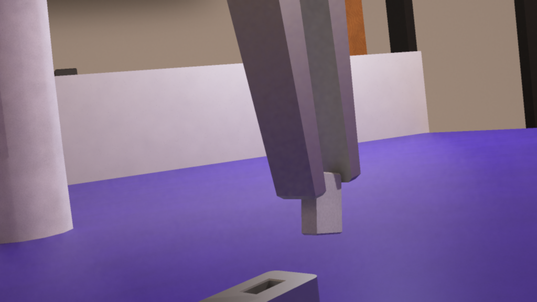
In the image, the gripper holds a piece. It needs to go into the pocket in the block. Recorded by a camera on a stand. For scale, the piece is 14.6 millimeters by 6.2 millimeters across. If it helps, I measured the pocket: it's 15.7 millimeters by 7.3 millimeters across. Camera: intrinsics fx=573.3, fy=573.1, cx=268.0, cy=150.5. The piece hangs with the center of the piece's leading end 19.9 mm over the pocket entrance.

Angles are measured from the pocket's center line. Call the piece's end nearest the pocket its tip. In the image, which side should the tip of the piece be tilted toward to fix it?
Right

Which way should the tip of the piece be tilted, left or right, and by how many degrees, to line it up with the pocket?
Right, 6 degrees

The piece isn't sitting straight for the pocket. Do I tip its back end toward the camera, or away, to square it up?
Toward

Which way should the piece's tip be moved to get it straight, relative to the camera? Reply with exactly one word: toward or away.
away

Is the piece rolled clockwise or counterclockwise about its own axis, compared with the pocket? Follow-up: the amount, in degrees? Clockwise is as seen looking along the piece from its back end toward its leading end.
0°

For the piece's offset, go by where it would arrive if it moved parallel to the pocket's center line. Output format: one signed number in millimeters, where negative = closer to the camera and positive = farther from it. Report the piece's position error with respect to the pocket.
-17

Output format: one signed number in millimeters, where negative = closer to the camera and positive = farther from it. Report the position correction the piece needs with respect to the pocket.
17
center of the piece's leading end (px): [322, 234]
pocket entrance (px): [262, 286]
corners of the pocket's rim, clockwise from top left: [241, 291], [269, 278], [284, 280], [256, 293]
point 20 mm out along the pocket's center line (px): [256, 231]
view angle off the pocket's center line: 74°
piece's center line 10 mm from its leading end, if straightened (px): [318, 204]
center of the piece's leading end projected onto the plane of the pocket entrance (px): [328, 292]
